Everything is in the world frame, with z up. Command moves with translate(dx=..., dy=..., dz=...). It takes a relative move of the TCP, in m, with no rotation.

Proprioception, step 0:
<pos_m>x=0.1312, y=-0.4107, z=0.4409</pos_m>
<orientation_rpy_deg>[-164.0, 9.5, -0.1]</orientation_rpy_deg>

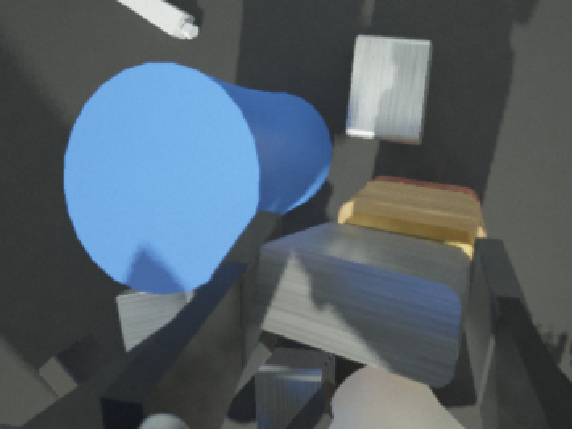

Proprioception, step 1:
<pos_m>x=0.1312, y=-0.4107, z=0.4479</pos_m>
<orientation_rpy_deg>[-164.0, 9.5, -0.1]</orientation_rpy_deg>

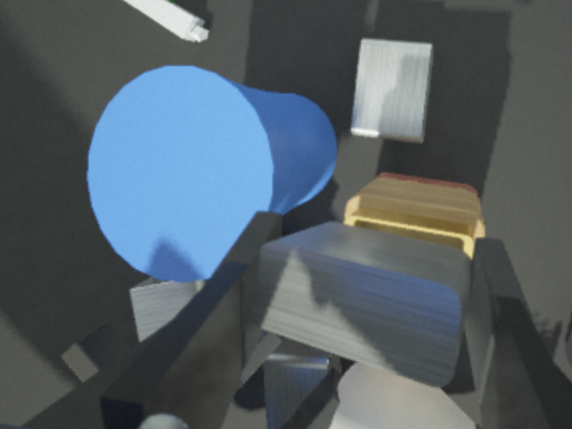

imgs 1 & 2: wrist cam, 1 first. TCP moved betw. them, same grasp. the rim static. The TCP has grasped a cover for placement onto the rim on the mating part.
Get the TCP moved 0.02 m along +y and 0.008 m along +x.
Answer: translate(dx=0.0080, dy=0.0200, dz=0.0000)
